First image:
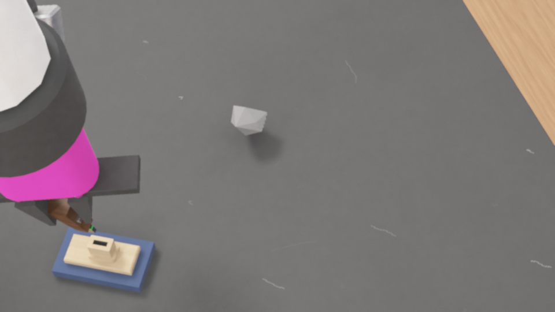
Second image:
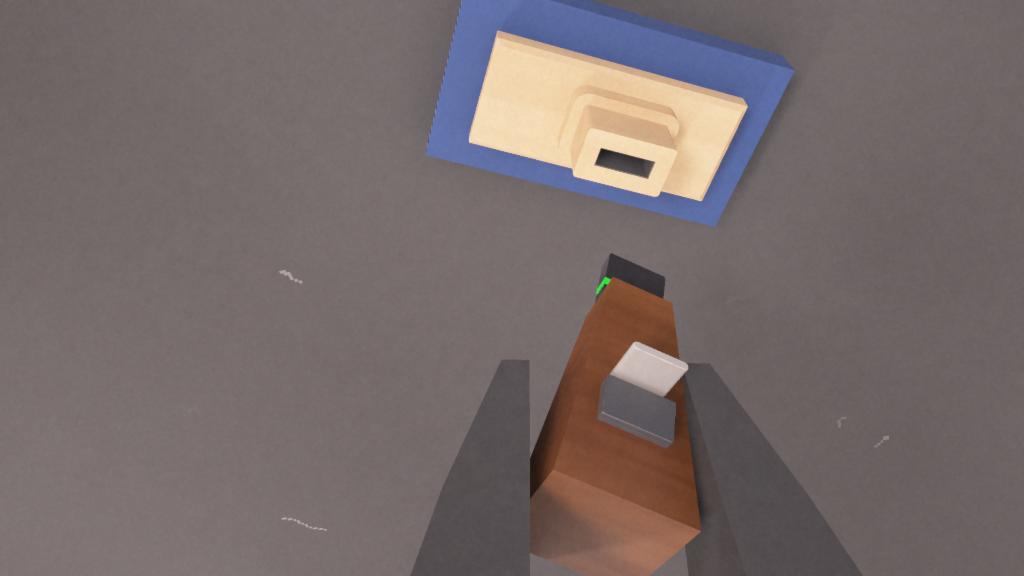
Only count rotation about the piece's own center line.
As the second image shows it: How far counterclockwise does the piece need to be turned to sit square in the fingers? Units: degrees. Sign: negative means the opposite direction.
21

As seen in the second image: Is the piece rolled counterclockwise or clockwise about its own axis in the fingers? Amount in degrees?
Clockwise, 21°

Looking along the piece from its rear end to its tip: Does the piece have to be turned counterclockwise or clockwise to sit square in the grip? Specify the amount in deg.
Counterclockwise, 21°
